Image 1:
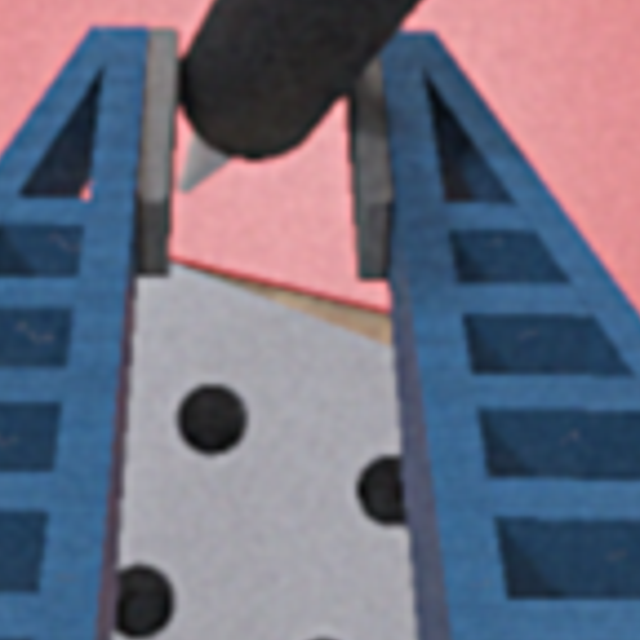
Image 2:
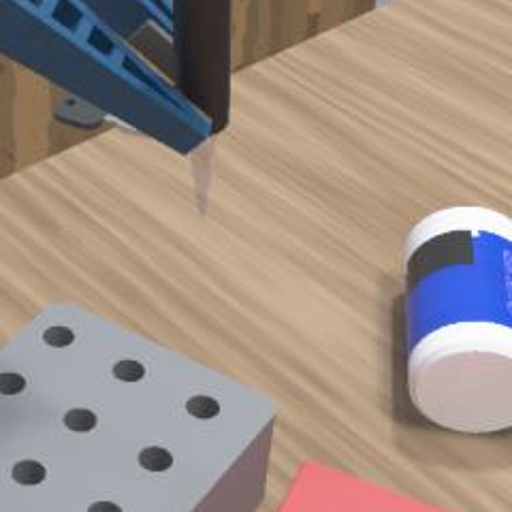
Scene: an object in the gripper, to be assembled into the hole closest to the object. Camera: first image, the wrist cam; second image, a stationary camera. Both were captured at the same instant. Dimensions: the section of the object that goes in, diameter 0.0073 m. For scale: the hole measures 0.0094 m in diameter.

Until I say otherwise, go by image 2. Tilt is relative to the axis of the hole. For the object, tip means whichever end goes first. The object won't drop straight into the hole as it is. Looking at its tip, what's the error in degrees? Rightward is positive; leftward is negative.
+3°
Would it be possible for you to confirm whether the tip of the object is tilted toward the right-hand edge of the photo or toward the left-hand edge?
It is tilted toward the right-hand edge.
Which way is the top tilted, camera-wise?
Toward the camera.
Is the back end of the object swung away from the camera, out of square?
No
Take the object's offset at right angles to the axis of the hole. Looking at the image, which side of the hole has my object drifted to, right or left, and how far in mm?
Right, 7 mm
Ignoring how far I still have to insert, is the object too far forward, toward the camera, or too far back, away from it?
It's too far back.
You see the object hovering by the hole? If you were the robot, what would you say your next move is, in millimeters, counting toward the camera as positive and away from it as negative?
+2 mm
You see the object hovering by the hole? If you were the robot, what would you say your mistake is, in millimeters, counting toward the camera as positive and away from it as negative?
-2 mm
